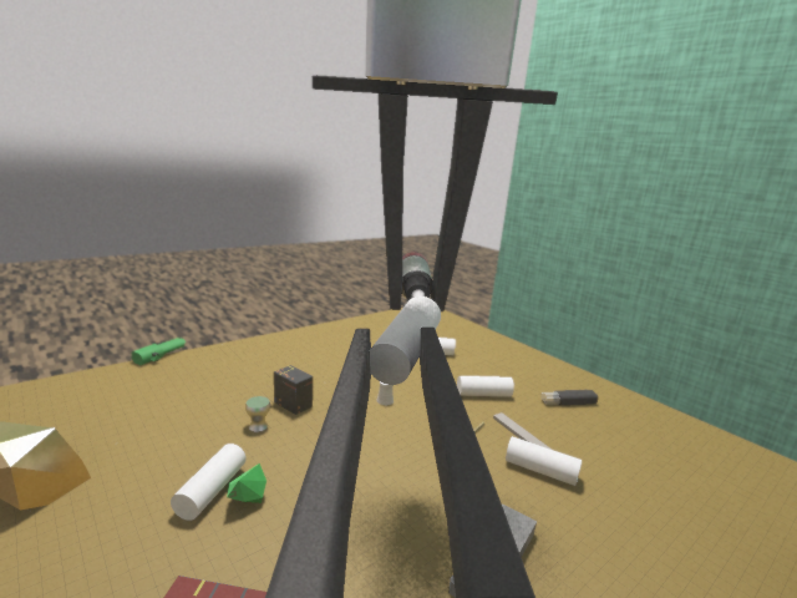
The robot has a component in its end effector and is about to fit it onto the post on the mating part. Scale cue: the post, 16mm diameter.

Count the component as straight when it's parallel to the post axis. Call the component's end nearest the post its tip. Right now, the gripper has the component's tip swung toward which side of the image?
Right
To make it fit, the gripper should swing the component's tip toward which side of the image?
Left
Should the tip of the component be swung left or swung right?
It should be swung left.
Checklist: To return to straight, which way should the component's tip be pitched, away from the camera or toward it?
The tip should be pitched 4° toward the camera.
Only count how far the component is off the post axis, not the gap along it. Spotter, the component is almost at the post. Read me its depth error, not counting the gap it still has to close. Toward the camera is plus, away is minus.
+3.1 mm
